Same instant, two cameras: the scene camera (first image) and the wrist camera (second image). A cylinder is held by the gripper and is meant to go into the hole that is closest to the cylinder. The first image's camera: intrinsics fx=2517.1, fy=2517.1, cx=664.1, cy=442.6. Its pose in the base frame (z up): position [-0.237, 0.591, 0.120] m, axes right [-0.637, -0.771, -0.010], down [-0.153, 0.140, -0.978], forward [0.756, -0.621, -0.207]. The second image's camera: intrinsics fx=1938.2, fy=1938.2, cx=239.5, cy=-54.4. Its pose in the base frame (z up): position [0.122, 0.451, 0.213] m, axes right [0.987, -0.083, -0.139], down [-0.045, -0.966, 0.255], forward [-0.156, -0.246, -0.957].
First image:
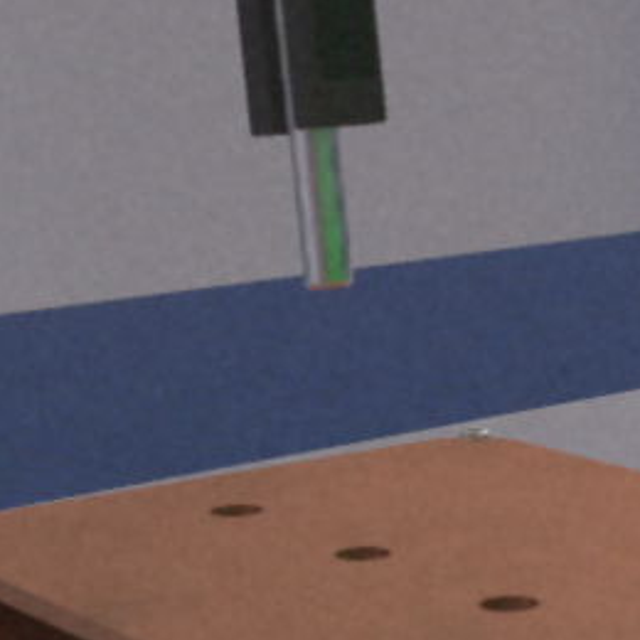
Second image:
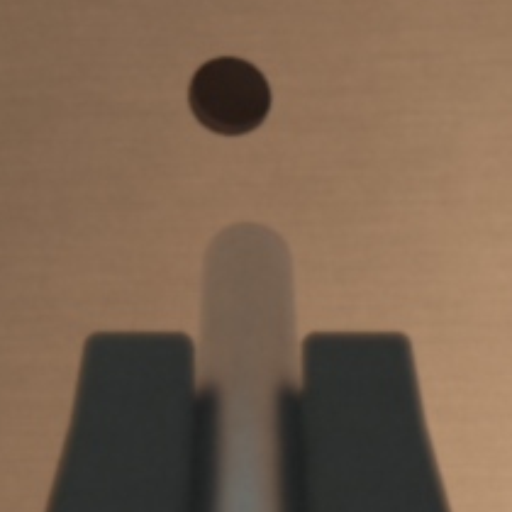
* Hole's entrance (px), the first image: [362, 553]
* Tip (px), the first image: [329, 287]
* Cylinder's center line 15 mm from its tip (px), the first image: [319, 190]
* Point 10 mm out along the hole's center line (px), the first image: [360, 491]
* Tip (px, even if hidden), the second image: [247, 260]
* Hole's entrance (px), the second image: [229, 96]
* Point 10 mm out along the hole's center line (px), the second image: [214, 129]
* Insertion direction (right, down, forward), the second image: [0.14, -0.26, 0.96]
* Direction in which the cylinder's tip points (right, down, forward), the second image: [0.00, -0.25, 0.97]
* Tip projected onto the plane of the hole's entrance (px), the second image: [300, 99]
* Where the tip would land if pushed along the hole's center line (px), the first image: [339, 544]
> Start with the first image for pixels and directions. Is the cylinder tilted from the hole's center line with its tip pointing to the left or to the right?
Right
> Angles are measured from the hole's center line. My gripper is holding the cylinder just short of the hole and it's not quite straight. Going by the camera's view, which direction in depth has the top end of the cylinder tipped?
Away from the camera
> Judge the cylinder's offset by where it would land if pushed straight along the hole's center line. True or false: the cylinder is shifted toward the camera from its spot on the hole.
False
